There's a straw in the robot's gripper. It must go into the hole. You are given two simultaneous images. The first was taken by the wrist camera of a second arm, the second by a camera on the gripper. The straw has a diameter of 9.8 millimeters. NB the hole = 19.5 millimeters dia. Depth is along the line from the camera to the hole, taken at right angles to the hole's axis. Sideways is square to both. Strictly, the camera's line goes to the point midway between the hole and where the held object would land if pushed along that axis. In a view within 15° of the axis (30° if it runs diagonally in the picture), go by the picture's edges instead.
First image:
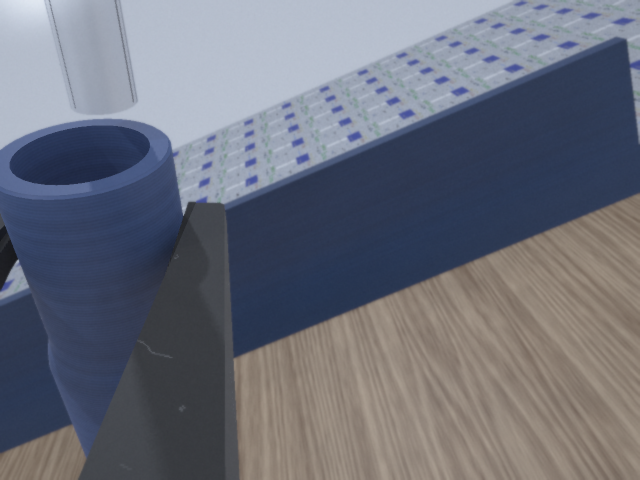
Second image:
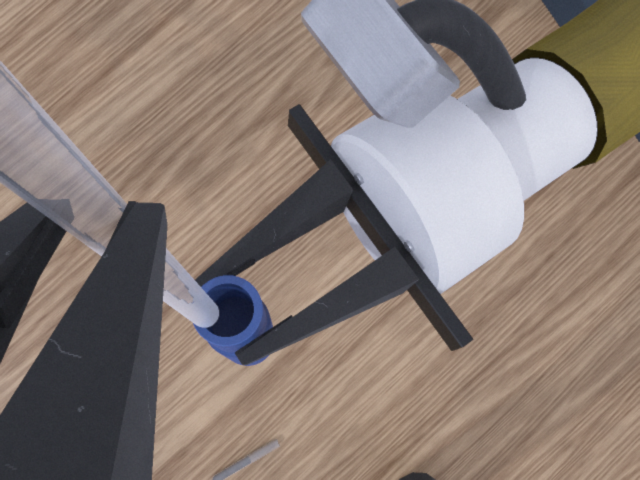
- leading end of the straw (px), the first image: [104, 102]
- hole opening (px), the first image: [81, 152]
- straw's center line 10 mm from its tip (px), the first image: [90, 35]
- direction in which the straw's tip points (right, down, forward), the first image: [-0.02, 0.82, 0.57]
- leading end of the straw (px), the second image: [205, 313]
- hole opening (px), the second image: [226, 309]
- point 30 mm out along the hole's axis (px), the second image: [215, 295]
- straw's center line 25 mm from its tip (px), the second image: [191, 301]
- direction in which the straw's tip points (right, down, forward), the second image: [-0.03, 0.28, 0.96]
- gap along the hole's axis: 5 mm
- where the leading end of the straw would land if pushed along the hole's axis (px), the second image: [207, 315]
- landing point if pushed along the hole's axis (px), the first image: [111, 132]

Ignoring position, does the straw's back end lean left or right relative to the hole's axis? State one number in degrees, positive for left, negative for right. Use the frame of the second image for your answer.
0.9

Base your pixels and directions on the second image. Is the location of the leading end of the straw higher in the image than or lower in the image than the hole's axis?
lower

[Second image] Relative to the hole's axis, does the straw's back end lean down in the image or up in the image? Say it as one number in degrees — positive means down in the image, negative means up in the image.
-0.4
